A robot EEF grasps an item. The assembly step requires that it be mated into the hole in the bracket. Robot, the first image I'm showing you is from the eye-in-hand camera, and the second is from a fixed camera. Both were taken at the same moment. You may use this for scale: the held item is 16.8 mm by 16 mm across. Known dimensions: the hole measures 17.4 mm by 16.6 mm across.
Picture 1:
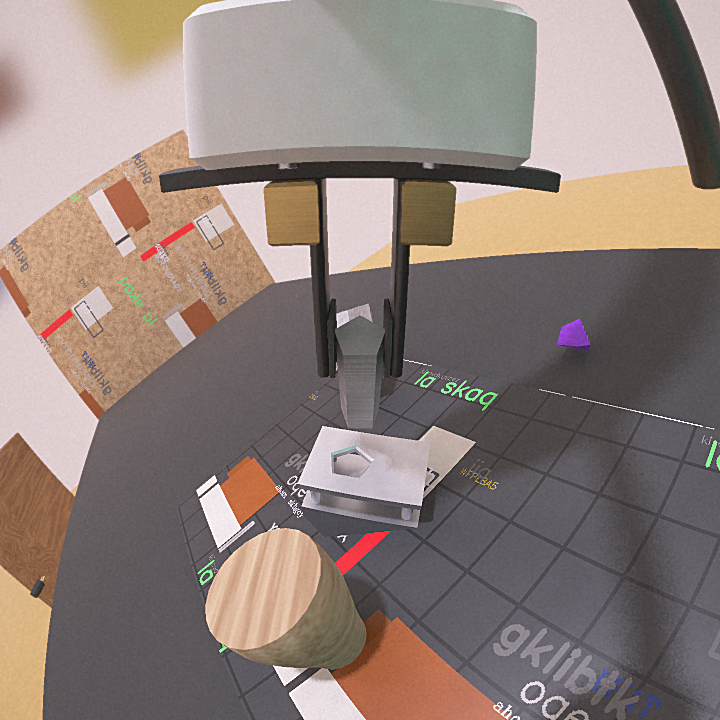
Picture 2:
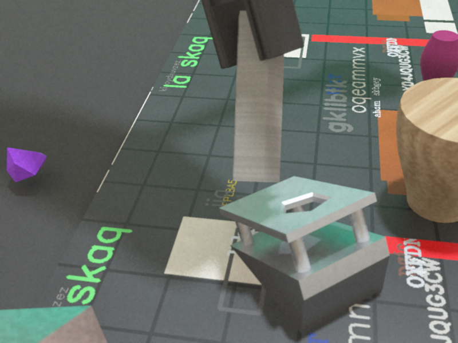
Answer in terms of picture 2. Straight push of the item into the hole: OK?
Not yet. Swing the item's rear end 17° left and 15° to the near side, pivoting on its tip. Roll it 13° clockwise, as seen from its rear end. Move the item 1.46 cm right and 0.67 cm to the far side. Then push it straight in.
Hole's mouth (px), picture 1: (350, 461)
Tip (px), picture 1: (360, 413)
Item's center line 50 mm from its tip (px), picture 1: (360, 348)
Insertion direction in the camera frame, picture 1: [0.00, 0.83, 0.56]
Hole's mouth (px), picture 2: (303, 203)
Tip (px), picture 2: (253, 181)
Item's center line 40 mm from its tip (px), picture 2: (258, 65)
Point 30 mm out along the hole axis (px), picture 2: (282, 123)
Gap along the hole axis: 1.45 cm
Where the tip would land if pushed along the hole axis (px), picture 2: (264, 219)
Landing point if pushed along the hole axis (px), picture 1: (360, 436)
